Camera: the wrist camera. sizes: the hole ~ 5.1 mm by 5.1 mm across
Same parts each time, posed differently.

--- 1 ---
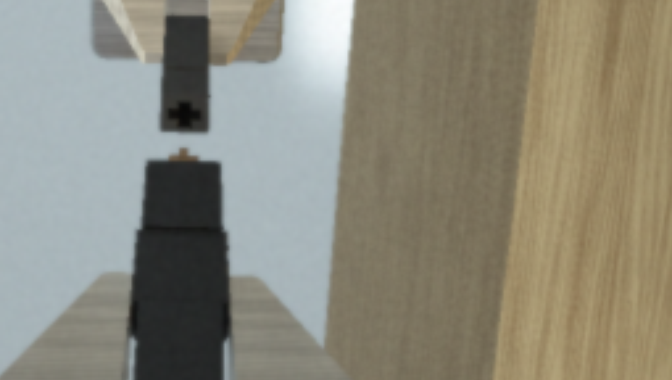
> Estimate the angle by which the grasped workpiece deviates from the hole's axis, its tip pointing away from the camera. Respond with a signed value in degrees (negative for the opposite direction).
0
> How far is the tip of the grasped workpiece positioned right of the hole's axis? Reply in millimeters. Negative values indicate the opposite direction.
0.0
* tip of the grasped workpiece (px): [183, 158]

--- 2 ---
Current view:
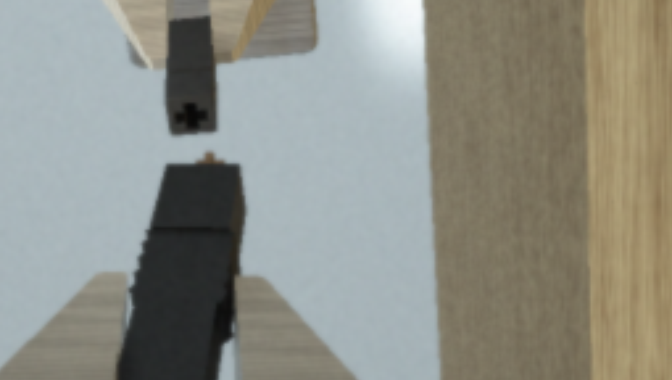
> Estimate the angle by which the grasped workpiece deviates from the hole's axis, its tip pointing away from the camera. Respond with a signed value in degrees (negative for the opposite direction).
1
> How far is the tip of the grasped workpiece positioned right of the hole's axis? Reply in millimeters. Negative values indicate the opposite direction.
3.1
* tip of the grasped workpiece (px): [211, 162]

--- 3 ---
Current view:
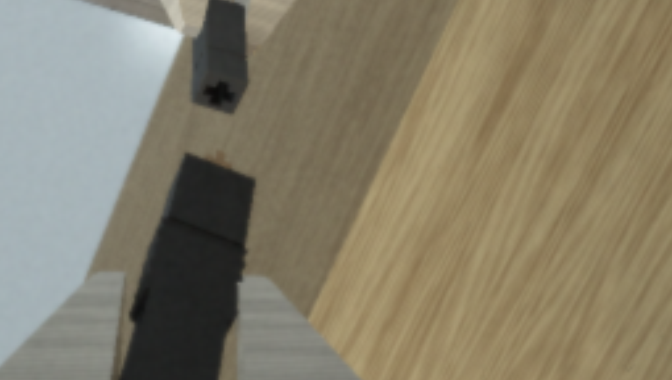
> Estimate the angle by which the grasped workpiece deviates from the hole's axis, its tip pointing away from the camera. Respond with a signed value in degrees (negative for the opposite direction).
4
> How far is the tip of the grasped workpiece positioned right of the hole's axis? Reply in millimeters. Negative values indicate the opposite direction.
-0.5
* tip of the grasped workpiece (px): [217, 161]

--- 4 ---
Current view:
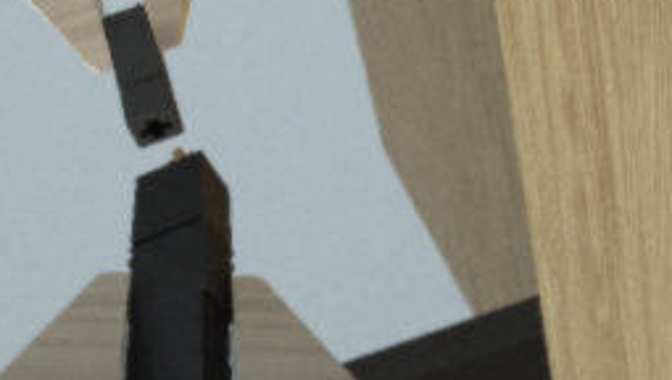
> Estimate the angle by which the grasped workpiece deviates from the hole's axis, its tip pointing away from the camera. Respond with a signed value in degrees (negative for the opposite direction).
16
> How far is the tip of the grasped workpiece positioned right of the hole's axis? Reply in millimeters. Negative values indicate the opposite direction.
2.9
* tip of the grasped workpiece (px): [183, 158]

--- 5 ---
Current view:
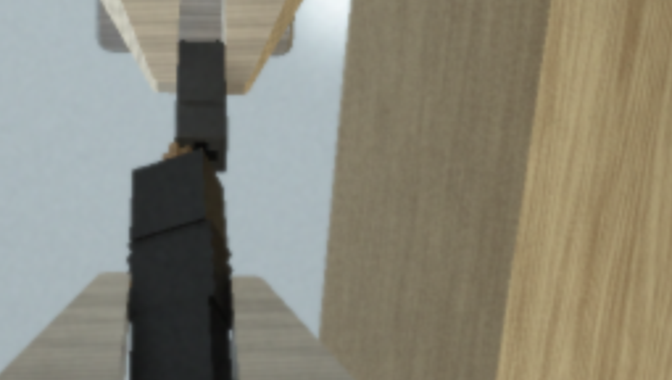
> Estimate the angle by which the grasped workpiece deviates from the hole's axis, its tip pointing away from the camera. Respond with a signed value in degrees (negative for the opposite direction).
0
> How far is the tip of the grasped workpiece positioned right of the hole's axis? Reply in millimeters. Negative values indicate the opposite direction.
-3.4
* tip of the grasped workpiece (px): [178, 152]

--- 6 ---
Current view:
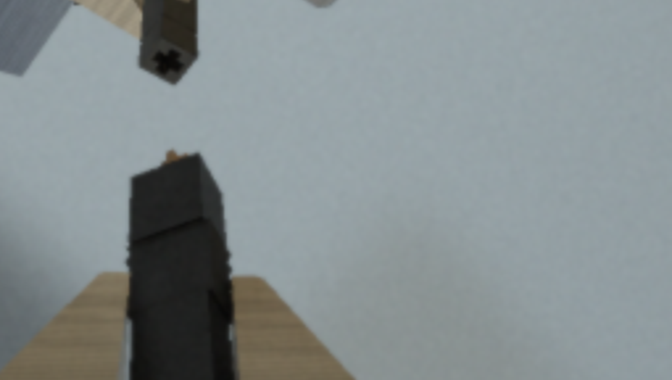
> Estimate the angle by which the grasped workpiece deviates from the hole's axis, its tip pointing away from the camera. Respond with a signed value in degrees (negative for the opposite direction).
1
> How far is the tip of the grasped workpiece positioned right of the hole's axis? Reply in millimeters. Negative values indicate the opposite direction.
1.6
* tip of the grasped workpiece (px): [175, 160]

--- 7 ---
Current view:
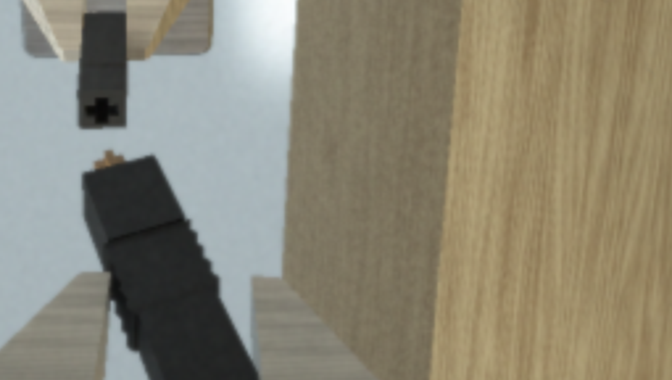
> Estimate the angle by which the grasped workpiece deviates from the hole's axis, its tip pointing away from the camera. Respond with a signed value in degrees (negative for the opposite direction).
-1
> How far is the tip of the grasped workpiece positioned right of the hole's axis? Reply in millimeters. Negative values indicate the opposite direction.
1.2
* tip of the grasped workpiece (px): [108, 160]

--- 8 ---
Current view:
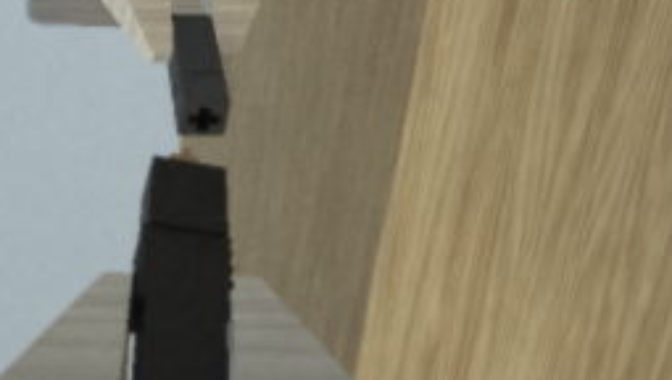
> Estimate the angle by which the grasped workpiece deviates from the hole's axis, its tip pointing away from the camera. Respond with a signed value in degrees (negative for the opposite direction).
6
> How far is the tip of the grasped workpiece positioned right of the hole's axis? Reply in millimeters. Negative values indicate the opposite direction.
-4.0
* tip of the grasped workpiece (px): [184, 158]
